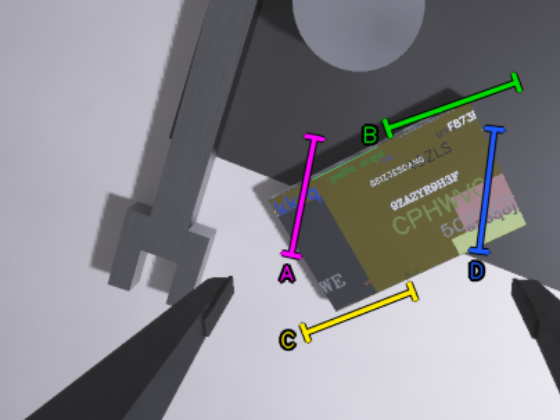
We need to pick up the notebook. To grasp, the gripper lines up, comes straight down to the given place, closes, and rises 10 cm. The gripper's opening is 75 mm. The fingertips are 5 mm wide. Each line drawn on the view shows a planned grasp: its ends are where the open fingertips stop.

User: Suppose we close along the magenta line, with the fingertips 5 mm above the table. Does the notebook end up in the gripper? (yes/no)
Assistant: no
